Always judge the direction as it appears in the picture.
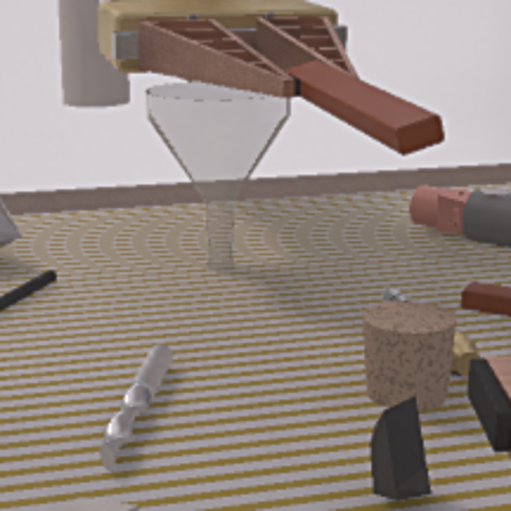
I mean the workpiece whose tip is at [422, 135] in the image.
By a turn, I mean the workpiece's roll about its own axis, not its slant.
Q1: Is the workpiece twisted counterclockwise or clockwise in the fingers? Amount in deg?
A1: 15° counterclockwise
